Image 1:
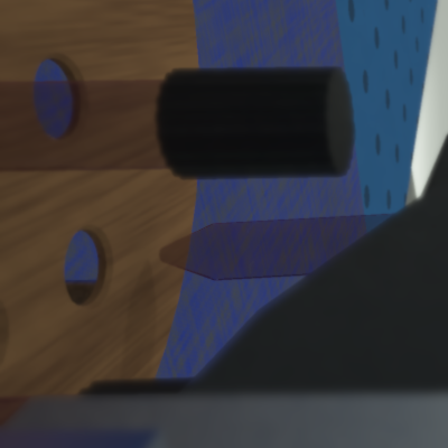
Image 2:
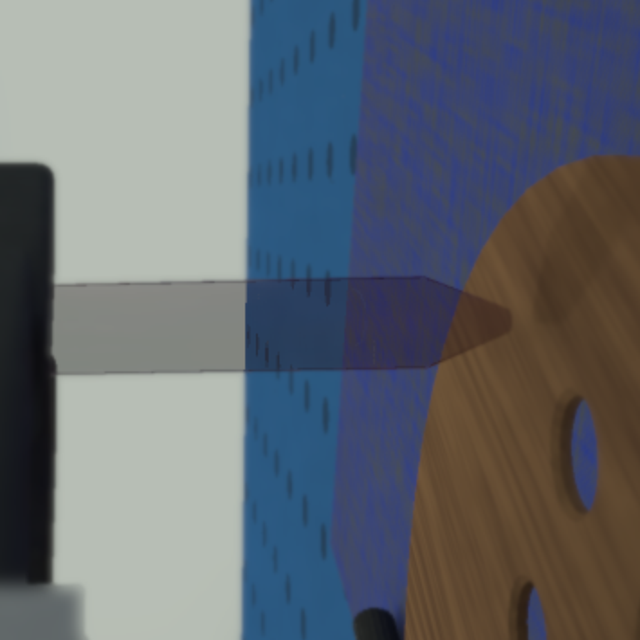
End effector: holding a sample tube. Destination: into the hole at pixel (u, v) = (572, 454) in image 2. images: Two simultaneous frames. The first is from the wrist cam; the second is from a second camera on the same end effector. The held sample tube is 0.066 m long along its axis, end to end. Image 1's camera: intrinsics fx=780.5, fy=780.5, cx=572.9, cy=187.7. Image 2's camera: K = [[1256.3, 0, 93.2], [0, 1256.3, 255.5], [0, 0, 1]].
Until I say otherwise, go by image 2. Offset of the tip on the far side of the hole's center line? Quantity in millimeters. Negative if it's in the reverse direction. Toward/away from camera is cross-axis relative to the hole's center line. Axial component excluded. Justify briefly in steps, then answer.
Image 2: tip at (508, 320), hole at (572, 454)
Image 1: tip at (162, 254), hole at (90, 267)
Let g be the gap along the axis, d the offset away from image 2's camera, and s the offset downward in image 2
s ≈ -11.0 mm
In image 2 it looks 4.8 mm out along the axis: 0.94 g + 0.33 d + 0.02 s = 4.8
In image 1 it looks -1.6 mm across the axis (down is positive): -0.83 d - 0.56 s = -1.6
Solving: g = 2.1 mm, d = 9.3 mm
=> 9.3

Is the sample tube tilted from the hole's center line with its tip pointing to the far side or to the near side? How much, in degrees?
Near side, 1 degree

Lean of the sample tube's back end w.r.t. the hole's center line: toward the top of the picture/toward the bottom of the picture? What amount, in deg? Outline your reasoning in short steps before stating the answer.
Tip at (508, 320)
30 mm back along its center line: (165, 327)
If it were straight, that would be at (165, 316)
The difference has a component of 10.2 px toward the bottom of the picture
At about 11.35 px/mm, that's 10.2 / 11.35 = 0.9 mm
Its back end leans asin(0.9 / 30) = 2° that way, so its tip points toward the top of the picture
=> Down, 2 degrees
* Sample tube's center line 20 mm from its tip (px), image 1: (306, 246)
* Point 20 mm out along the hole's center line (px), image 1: (256, 263)
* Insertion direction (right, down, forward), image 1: [-1.00, 0.02, -0.05]
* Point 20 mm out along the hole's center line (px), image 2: (319, 450)
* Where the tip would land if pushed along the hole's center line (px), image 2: (531, 320)
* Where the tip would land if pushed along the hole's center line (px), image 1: (148, 255)
